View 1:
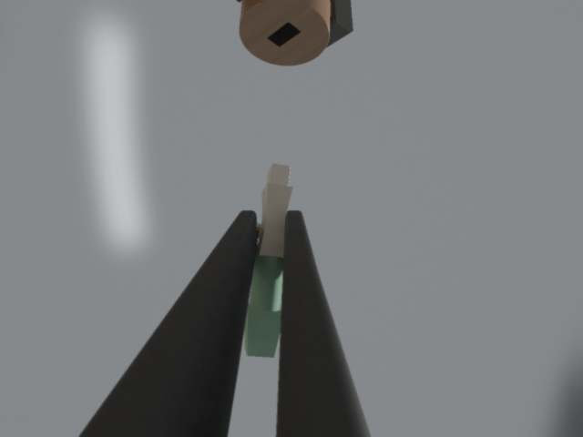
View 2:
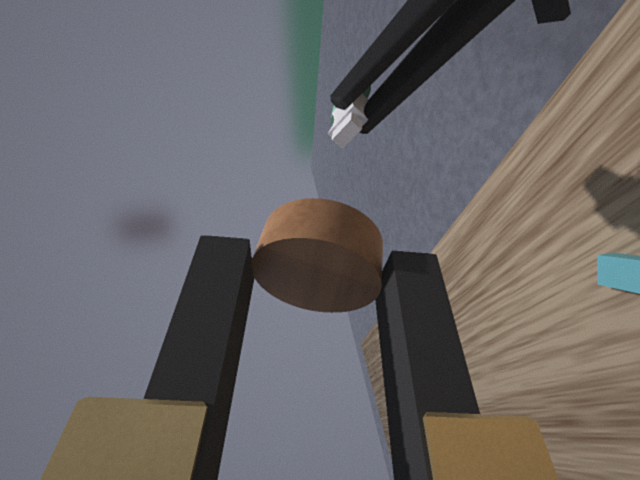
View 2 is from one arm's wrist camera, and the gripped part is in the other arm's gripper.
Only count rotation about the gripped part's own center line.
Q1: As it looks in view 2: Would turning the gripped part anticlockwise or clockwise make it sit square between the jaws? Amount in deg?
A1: Clockwise, 10.9°

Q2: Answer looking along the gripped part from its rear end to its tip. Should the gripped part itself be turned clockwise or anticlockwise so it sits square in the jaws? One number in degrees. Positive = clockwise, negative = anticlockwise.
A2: -10.9

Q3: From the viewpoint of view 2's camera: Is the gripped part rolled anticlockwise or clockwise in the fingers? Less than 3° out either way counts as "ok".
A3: Anticlockwise

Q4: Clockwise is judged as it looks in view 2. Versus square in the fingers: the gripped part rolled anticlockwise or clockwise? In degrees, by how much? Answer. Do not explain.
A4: Anticlockwise, 10.9°
